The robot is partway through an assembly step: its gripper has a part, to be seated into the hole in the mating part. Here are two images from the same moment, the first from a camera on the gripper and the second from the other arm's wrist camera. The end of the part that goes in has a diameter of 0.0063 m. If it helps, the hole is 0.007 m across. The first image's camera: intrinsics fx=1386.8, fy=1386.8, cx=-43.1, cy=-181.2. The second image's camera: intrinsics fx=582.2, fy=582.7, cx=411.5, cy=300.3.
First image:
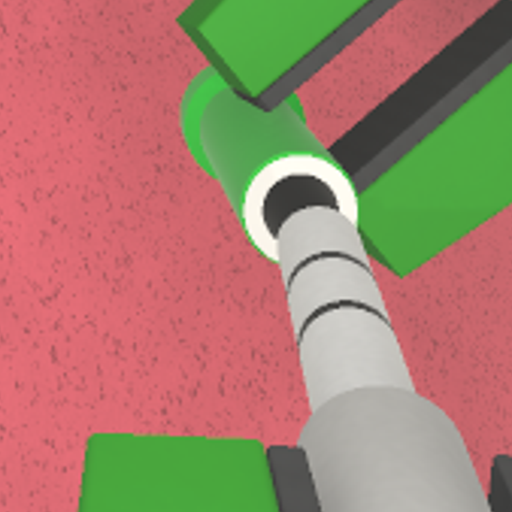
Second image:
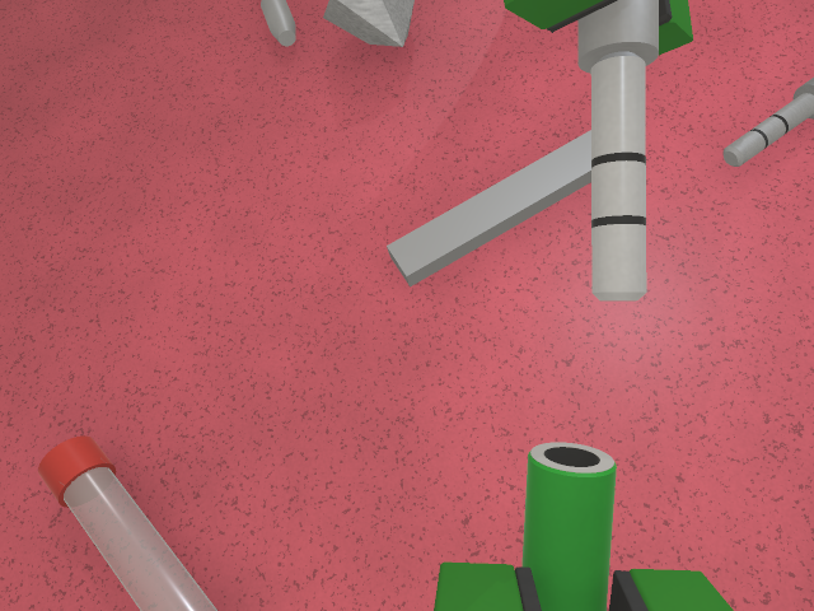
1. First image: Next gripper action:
Tilt the part's tail end 5° right and 6° up in the image, pivoting on its tip. Shift the part 3 mm right and 4 mm down in the image. Then guide it straight in.
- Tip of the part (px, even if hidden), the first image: (317, 241)
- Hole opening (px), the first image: (300, 211)
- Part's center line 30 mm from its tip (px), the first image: (381, 465)
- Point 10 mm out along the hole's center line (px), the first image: (323, 246)
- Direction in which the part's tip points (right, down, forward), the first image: [0.14, -0.12, 0.98]
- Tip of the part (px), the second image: (618, 300)
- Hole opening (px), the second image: (571, 456)
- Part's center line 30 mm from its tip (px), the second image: (617, 59)
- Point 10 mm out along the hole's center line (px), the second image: (576, 380)
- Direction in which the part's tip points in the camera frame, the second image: [0.00, 1.00, -0.02]
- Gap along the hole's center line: 20 mm
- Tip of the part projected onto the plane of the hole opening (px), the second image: (607, 458)
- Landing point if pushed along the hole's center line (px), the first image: (271, 170)
